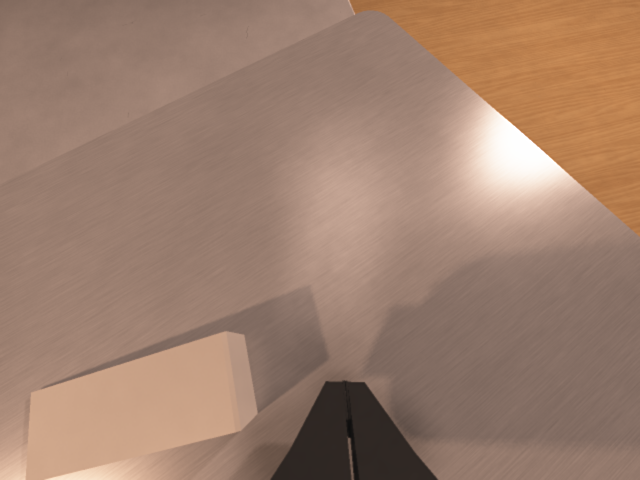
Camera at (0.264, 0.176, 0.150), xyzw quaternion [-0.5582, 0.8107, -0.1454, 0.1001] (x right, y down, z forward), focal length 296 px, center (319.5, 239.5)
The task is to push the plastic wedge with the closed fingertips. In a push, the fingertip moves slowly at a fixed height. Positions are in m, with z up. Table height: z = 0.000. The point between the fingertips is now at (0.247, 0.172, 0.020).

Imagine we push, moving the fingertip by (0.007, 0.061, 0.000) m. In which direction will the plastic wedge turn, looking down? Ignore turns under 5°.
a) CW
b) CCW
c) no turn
a

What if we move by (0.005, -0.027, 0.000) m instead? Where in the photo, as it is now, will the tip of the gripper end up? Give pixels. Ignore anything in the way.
(400, 350)
